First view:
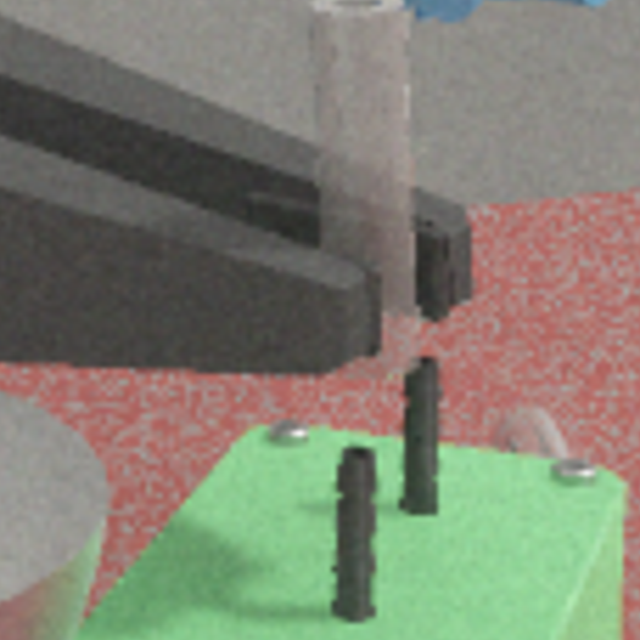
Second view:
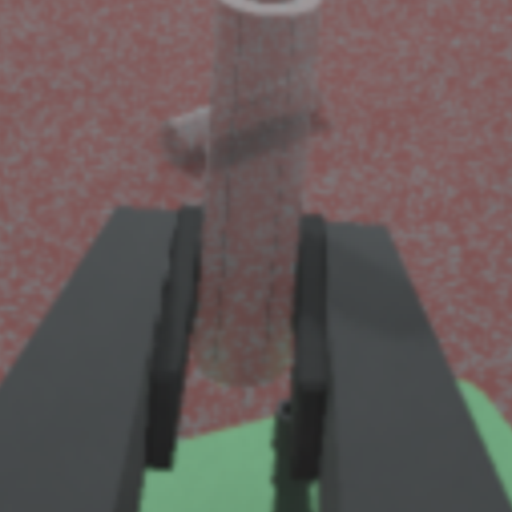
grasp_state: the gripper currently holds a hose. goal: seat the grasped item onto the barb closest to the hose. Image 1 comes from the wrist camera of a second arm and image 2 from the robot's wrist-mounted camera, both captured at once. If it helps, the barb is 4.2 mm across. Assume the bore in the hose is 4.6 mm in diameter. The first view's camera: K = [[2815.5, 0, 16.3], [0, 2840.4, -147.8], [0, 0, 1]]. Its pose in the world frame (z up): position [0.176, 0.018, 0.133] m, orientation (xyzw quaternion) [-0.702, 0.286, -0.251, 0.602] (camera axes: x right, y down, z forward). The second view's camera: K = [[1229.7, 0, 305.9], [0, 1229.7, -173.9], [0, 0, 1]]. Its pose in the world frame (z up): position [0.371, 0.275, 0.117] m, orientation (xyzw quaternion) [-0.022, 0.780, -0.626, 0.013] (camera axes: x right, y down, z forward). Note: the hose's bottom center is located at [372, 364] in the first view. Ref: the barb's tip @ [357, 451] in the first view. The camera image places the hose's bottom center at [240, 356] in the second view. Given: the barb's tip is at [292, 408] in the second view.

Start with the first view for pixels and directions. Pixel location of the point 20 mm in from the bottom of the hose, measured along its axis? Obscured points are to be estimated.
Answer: [364, 161]

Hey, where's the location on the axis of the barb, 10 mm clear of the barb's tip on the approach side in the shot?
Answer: [360, 348]

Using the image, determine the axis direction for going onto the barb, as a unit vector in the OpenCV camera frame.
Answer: [-0.01, 0.99, 0.15]

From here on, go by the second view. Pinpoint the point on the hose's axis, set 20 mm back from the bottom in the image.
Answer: [256, 158]

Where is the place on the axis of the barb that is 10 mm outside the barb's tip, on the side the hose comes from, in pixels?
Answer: [293, 313]

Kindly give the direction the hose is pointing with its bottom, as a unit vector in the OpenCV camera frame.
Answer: [-0.08, 0.97, 0.24]

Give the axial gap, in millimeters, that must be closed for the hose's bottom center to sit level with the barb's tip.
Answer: 7 mm

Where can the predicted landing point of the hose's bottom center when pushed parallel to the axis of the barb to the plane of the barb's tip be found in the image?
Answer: [241, 422]

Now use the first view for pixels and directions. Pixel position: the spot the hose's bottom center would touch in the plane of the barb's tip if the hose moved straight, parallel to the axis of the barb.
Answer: [370, 433]

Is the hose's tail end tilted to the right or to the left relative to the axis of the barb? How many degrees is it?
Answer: Left, 4 degrees

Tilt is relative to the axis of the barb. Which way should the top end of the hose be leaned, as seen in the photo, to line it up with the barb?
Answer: Right

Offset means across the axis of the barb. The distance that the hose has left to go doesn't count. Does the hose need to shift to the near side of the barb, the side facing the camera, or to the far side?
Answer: near

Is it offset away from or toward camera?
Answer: Away

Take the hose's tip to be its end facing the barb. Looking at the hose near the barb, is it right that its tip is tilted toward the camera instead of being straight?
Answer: No

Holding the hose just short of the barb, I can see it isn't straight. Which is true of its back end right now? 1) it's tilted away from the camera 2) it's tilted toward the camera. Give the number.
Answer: 2
